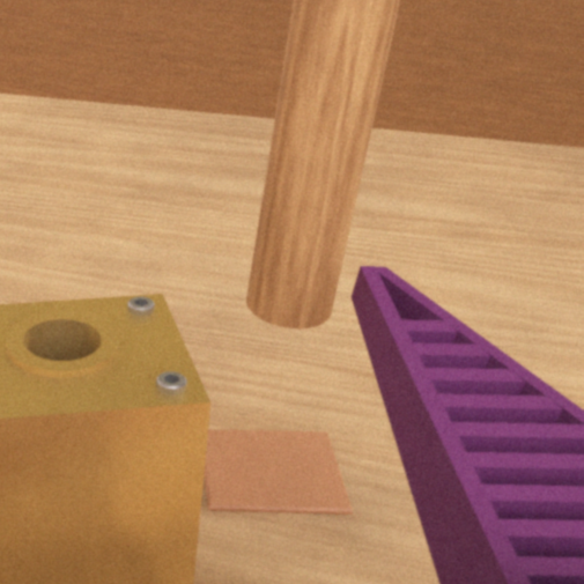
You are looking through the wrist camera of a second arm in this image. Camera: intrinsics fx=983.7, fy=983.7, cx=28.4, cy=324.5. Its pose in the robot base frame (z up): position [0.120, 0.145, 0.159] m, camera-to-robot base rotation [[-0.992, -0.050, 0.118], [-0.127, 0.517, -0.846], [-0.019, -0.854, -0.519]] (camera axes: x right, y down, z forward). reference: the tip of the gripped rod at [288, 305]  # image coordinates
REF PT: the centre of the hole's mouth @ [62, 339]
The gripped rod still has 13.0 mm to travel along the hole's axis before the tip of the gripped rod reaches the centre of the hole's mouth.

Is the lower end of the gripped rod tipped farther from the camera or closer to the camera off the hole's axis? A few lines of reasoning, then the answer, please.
If it were straight, the gripped rod would be seen about 61° from end-on
It's seen about 59° from end-on
Its back end leans 61 - 59 = 2° closer to the camera, so its lower end points farther from the camera
Answer: Farther
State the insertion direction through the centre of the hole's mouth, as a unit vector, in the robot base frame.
[0.00, 0.00, -1.00]
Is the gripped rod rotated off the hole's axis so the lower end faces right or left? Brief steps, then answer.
Lower end at [288, 305]
30 mm back along its center line: [320, 136]
If it were straight, that would be at [312, 133]
The difference has a component of 7.6 px right
At about 6.86 px/mm, that's 7.6 / 6.86 = 1.1 mm
Its back end leans asin(1.1 / 30) = 2° that way, so its lower end points left
Answer: Left
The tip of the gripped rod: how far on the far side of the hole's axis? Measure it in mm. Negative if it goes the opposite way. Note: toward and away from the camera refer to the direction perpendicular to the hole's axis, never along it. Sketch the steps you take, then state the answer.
Lower end at [288, 305], hole at [62, 339]
Gap along the axis ≈ 13.0 mm
Pushed straight in, it lands at [279, 369]
Its miss has a component of 15.5 px closer to the camera
Scale that way ≈ 3.04 px/mm
Offset = 15.5 / 3.04 = 5.1 mm
Answer: -5.1
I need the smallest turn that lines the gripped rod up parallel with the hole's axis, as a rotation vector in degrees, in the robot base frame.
[2, 2, 0]
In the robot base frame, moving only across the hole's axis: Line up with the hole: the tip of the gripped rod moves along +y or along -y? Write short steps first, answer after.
Move right ≈ -38.6 mm, along [-1.00, 0.03, 0.00]
Move farther from the camera ≈ 5.1 mm, along [-0.03, -1.00, 0.00]
y: -38.6 × 0.03 + 5.1 × -1.0 = -6.3 mm
Answer: -y
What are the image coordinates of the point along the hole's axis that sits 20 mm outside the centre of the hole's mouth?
[62, 241]
